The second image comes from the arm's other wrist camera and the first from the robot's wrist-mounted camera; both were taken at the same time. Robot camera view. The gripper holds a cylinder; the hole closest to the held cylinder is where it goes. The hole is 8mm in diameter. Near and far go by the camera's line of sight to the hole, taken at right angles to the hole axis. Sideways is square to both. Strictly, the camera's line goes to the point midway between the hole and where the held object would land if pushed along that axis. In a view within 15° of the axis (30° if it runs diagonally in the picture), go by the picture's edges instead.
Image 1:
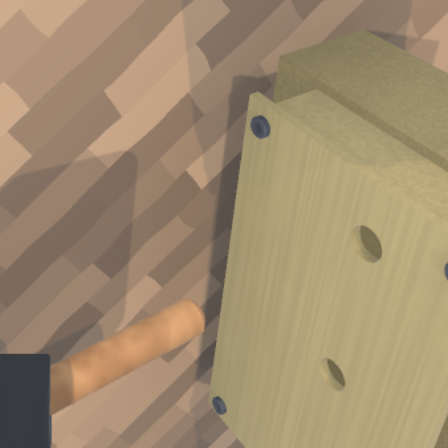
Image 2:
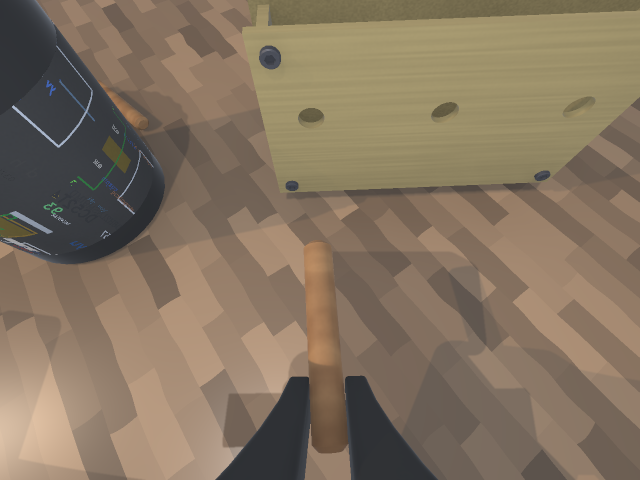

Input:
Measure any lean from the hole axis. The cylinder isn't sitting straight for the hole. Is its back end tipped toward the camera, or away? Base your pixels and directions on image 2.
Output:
Toward
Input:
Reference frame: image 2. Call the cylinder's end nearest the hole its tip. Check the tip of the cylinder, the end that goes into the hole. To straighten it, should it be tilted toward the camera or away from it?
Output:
Toward the camera
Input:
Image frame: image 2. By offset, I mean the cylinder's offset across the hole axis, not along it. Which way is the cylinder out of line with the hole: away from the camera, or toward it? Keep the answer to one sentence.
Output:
It is out of line away from the camera.
